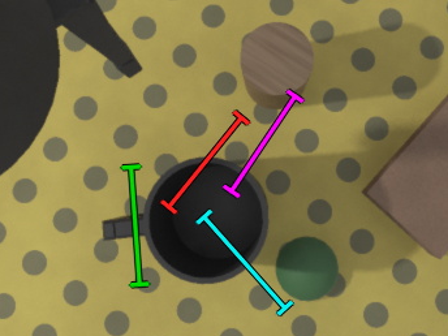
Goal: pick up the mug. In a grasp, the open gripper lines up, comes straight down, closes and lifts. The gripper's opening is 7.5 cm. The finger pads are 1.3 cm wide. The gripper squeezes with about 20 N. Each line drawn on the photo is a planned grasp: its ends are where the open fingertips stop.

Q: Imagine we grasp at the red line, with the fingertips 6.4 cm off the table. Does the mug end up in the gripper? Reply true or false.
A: false
